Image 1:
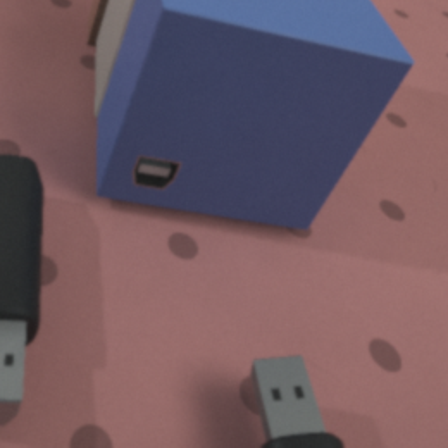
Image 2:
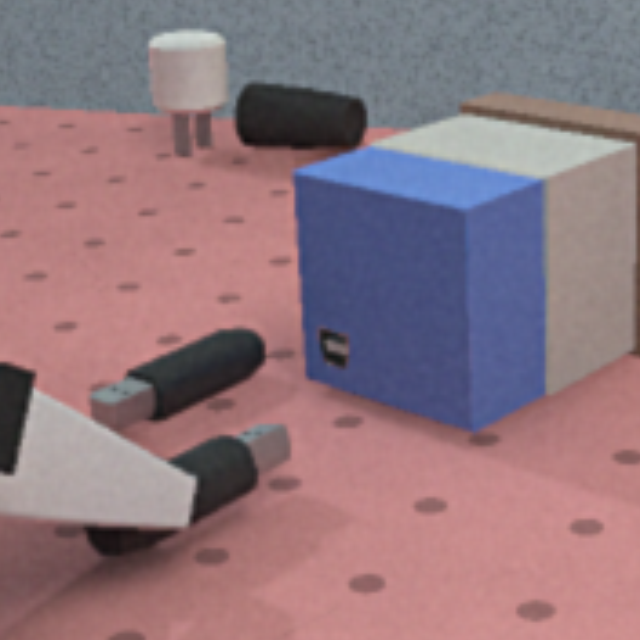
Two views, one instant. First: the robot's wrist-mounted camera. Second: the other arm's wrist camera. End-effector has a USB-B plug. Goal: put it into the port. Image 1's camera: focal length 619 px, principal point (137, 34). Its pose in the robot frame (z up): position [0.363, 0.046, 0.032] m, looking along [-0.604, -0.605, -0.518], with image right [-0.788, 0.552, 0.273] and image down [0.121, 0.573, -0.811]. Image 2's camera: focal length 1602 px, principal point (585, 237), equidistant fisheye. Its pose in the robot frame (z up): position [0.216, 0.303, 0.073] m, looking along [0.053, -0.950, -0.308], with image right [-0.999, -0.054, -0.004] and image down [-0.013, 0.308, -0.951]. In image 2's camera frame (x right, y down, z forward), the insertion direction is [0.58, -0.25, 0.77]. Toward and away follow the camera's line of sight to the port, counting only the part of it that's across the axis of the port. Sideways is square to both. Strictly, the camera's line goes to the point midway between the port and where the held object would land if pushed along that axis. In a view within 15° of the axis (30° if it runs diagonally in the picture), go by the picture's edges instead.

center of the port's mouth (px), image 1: (154, 173)
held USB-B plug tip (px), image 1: (274, 368)
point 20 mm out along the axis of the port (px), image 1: (162, 256)
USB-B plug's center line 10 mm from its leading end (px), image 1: (292, 435)
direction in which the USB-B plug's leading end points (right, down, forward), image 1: [-0.09, -0.56, 0.82]
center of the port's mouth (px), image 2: (334, 348)
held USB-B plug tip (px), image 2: (277, 441)
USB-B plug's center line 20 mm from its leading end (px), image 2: (204, 478)
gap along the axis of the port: 36 mm
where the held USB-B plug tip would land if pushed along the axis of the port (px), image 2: (399, 382)
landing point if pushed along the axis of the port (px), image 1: (235, 198)

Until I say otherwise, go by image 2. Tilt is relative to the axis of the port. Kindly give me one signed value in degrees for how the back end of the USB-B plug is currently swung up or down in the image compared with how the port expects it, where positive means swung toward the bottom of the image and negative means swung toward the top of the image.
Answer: +2°

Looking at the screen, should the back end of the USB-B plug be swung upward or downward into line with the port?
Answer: upward

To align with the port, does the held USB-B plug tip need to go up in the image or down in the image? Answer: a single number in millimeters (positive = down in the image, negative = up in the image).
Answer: -12

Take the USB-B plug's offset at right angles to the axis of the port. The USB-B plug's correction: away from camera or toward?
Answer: Away from the camera.

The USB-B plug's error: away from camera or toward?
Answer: Toward the camera.

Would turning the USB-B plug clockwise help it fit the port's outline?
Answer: Yes.

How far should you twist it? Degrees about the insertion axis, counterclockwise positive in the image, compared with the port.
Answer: -16

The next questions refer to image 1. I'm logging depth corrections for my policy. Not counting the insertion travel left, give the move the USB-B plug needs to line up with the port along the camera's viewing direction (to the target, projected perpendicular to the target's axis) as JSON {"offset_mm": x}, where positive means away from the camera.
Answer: {"offset_mm": -11}

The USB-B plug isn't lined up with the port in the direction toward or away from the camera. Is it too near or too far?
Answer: Too far
